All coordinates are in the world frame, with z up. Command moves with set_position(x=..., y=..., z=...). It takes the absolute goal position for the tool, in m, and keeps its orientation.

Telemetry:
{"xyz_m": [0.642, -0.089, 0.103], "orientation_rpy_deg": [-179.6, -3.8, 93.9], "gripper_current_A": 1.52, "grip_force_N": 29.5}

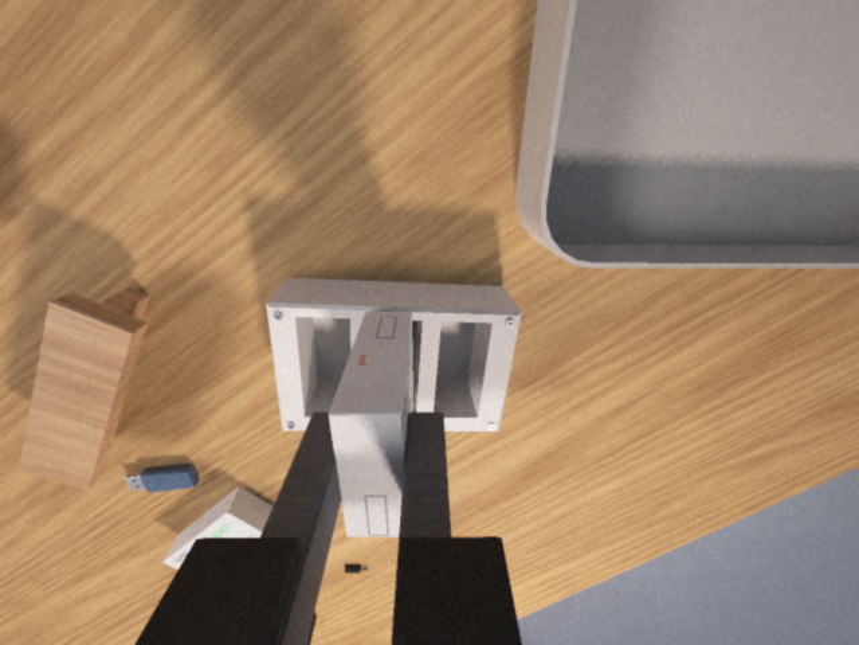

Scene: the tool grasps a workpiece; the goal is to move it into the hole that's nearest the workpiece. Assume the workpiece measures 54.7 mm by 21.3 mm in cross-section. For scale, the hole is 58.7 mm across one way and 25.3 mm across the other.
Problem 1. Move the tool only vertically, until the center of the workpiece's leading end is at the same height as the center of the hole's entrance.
set_position(x=0.642, y=-0.089, z=0.101)
